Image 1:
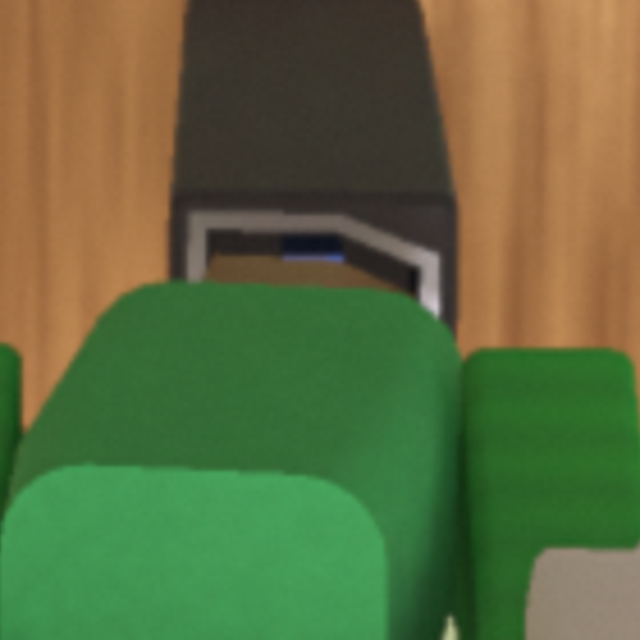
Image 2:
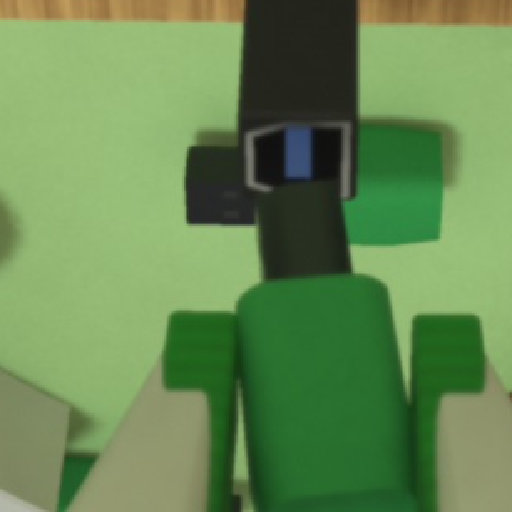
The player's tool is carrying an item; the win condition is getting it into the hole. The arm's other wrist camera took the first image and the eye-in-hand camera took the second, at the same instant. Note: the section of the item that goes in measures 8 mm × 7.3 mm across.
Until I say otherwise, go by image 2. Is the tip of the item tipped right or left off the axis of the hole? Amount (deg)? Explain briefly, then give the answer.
Tip at (296, 211)
20 mm back along its center line: (322, 400)
If it were straight, that would be at (291, 400)
The difference has a component of 31.3 px right
At about 12.49 px/mm, that's 31.3 / 12.49 = 2.5 mm
Its rear end leans asin(2.5 / 20) = 7° that way, so its tip points left
Answer: 7 degrees left
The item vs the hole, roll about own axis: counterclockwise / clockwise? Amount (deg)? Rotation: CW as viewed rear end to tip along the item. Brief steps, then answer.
Across its tip, its midline runs from (255, 214) to (337, 207)
Matched to the hole, that would run from (255, 214) to (337, 207)
So it's rolled about 0°
Answer: 0 degrees
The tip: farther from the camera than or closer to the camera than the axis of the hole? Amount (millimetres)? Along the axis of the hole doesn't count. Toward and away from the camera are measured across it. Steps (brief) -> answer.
Image 2: tip at (296, 211), hole at (298, 160)
Image 1: tip at (314, 366), hole at (312, 346)
Let g be the gap along the axis, d the offset away from image 2's camera, and s the offset to the right in image 2
s ≈ 0.0 mm
In image 2 it looks 4.5 mm out along the axis: 0.73 g + 0.68 d = 4.5
In image 1 it looks 0.7 mm out along the axis: 0.27 g - 0.96 d - 0.07 s = 0.7
Solving: g = 5.4 mm, d = 0.8 mm
Answer: 0.8 mm farther
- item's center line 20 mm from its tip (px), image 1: (243, 532)
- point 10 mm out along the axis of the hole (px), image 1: (315, 423)
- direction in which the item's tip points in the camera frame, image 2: [-0.12, -0.65, 0.75]
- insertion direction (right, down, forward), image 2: [0.00, -0.65, 0.76]
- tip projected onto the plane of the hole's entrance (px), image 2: (297, 165)
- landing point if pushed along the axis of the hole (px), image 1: (313, 326)
